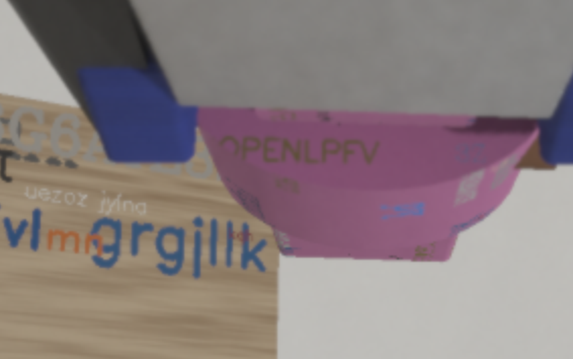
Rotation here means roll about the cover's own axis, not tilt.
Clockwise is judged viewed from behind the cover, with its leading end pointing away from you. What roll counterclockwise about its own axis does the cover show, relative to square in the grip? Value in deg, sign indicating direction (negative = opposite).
-1.7
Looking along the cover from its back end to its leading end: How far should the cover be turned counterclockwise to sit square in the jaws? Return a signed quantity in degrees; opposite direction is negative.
+1.7
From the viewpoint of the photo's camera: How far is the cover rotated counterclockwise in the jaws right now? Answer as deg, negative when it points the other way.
-1.7
